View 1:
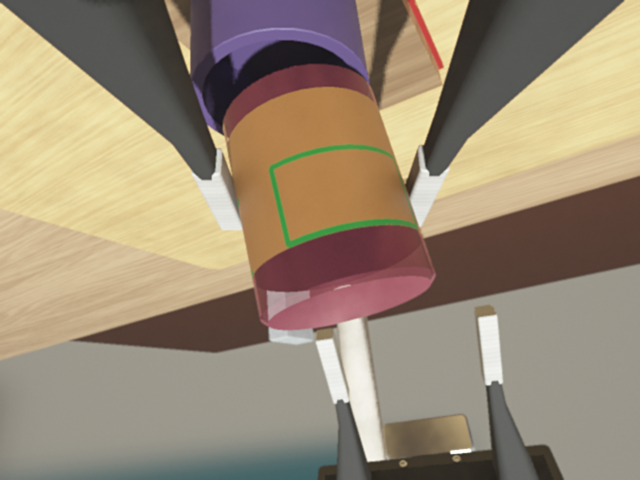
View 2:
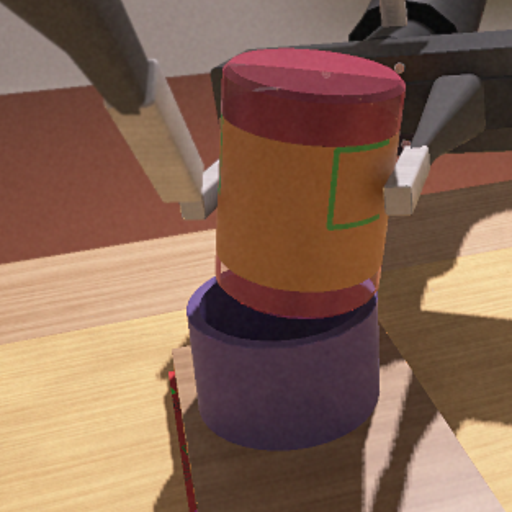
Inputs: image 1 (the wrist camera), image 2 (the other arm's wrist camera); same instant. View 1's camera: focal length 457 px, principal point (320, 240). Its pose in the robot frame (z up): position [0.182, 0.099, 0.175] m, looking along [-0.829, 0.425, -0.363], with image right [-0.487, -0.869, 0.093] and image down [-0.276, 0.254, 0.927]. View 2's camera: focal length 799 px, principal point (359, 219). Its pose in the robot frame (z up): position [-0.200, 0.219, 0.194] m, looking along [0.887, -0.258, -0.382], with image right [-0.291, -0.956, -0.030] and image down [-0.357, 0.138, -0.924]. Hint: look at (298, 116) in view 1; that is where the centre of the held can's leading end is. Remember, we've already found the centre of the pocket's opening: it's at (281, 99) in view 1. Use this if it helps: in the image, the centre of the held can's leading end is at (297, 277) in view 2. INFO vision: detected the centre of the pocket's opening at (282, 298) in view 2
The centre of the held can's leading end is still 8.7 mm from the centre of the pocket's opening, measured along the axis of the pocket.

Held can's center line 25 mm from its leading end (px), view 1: (313, 172)
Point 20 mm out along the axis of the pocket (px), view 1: (284, 142)
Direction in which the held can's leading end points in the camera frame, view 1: [-0.23, -0.91, 0.35]
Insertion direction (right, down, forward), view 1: [-0.09, -0.93, 0.36]
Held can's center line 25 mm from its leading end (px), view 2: (303, 214)
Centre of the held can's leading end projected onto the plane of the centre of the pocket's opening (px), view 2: (299, 299)
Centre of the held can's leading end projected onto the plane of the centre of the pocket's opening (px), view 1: (297, 98)

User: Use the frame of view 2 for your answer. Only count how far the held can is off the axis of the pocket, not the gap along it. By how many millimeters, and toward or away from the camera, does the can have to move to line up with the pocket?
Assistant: 2.0 mm away from the camera.

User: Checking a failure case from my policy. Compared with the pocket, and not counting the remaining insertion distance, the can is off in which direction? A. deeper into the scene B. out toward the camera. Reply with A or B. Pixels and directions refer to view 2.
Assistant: B

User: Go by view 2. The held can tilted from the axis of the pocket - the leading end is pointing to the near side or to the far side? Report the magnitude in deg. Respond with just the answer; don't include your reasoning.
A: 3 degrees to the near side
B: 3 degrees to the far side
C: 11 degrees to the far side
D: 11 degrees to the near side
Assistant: B

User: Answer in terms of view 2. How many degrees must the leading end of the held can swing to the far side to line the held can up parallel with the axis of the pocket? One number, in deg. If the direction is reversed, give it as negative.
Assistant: -3

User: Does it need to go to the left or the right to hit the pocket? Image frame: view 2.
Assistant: left

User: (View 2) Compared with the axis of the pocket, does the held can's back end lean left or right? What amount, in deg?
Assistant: 8 degrees right

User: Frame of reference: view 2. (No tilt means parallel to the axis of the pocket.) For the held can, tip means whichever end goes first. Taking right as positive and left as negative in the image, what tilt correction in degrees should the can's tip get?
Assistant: 8°
